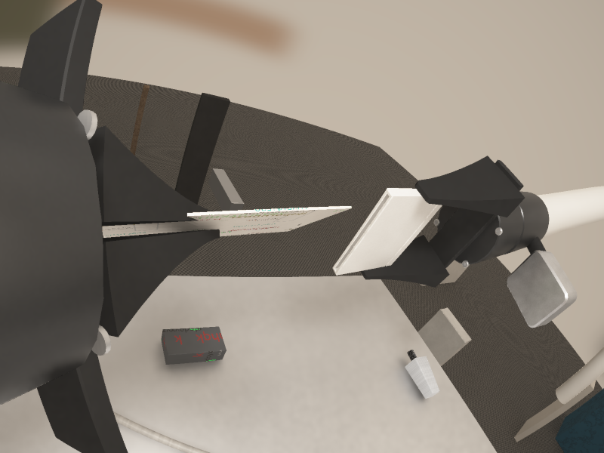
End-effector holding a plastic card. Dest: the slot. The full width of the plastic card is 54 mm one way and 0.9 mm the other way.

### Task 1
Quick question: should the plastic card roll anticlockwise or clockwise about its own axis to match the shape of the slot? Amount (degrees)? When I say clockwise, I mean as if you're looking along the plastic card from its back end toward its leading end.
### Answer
anticlockwise, 31°

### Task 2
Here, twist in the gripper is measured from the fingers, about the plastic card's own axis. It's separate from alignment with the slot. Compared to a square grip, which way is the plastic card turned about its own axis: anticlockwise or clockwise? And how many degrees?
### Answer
anticlockwise, 9°

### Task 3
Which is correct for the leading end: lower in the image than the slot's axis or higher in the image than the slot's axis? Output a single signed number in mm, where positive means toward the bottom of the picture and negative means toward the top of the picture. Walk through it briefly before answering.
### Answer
Leading end at [314, 220], slot at [358, 237]
Gap along the axis ≈ 21.3 mm
Pushed straight in, it lands at [353, 218]
Its miss has a component of 19.0 px toward the top of the picture
Scale that way ≈ 2.14 px/mm
Offset = 19.0 / 2.14 = 8.9 mm
Answer: -8.9

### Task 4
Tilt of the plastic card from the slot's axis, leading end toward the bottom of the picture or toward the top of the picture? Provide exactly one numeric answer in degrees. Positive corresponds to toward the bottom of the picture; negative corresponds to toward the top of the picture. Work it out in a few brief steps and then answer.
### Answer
Leading end at [314, 220]
50 mm back along its center line: [199, 228]
If it were straight, that would be at [199, 227]
The difference has a component of 0.3 px toward the bottom of the picture
At about 2.69 px/mm, that's 0.3 / 2.69 = 0.1 mm
Its back end leans asin(0.1 / 50) = 0° that way
Answer: 0
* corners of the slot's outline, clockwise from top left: [385, 194], [387, 197], [336, 270], [334, 267]
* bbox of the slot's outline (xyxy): [334, 194, 387, 270]
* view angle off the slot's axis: 51°
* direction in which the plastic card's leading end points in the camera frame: [0.88, -0.06, 0.48]
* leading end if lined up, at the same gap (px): [319, 240]
